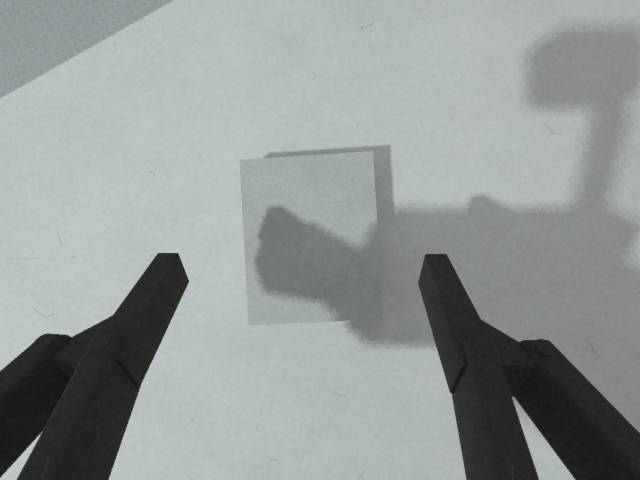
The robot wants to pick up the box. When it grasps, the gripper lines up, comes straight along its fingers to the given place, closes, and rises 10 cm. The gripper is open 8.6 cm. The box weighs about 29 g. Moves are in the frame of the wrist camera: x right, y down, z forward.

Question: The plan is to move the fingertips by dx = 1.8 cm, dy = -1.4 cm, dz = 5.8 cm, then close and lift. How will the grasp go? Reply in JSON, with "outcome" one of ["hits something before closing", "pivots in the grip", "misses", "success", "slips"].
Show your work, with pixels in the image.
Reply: Open fingertips: (260, 233) and (420, 234)
Their height above the table: 0.9 cm
Way in: a finger hits the box at (245, 270).
Answer: {"outcome": "hits something before closing"}

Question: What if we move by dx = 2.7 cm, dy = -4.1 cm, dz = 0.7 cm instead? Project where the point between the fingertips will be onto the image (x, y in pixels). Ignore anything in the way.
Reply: (372, 159)

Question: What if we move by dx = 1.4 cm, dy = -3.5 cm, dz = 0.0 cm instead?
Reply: (341, 172)
